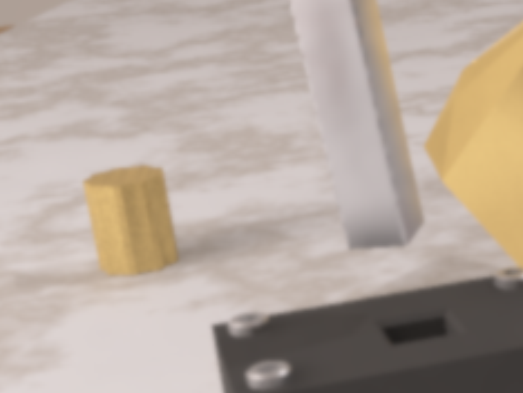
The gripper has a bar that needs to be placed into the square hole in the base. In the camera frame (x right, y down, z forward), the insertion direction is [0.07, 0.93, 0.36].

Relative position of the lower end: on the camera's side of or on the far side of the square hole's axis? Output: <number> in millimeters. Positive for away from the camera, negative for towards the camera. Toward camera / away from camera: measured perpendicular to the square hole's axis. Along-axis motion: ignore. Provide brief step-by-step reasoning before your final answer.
Lower end at (386,234), square hole at (419,326)
Gap along the axis ≈ 12.4 mm
Pushed straight in, it lands at (396,308)
Its miss has a component of 20.9 px away from the camera
Scale that way ≈ 2.1 px/mm
Offset = 20.9 / 2.1 = 10.0 mm
=> 10.0
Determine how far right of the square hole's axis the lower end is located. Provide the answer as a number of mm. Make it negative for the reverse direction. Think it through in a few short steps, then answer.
Lower end at (386,234), square hole at (419,326)
Gap along the axis ≈ 12.4 mm
Pushed straight in, it lands at (396,308)
Its miss has a component of 20.8 px left
Scale that way ≈ 6.38 px/mm
Offset = 20.8 / 6.38 = 3.3 mm
=> -3.3
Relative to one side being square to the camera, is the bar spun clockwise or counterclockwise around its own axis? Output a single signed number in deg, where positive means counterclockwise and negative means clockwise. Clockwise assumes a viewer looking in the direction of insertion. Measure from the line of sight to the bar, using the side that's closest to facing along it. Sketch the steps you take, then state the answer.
Across its lower end, its midline runs from (357,236) to (416,233)
Square to the camera, that would run from (355,241) to (417,228)
So it's rolled about 23° clockwise
=> -23
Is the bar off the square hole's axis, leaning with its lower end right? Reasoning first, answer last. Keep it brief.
Lower end at (386,234)
30 mm back along its center line: (345,52)
If it were straight, that would be at (362,45)
The difference has a component of 17.7 px left
At about 6.72 px/mm, that's 17.7 / 6.72 = 2.6 mm
Its tail end leans asin(2.6 / 30) = 5° that way, so its lower end points right
=> yes
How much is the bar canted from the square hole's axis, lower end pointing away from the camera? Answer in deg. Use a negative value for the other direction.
5
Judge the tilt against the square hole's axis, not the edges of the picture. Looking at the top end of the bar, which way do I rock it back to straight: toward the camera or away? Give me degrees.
Away from the camera, 5°
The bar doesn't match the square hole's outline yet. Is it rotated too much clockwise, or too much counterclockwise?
It's rotated too much clockwise.
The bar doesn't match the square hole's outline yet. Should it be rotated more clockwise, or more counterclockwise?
It should be rotated more counterclockwise.
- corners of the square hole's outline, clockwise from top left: (379,322), (444,310), (459,331), (393,343)
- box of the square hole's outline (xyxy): [379, 310, 459, 343]
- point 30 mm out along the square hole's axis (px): (396,138)
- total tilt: 7°
